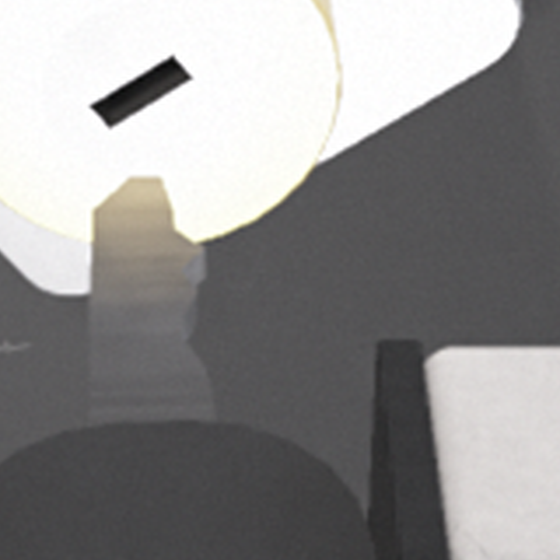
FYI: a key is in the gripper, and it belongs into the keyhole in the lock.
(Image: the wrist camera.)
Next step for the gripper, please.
Tilt the key's back end 2° to the near side, pivoting on its tip. Twist it 35° counterclockwise, as seen from its back end. Then push it straight in.
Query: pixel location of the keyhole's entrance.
(141, 91)
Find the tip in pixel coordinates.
(145, 189)
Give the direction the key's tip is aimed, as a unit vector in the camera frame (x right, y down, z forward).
[-0.05, -0.56, 0.82]
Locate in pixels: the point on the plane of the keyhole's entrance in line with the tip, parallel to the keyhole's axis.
(145, 98)
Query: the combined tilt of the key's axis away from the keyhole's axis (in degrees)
2
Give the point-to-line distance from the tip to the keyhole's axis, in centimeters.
0.06
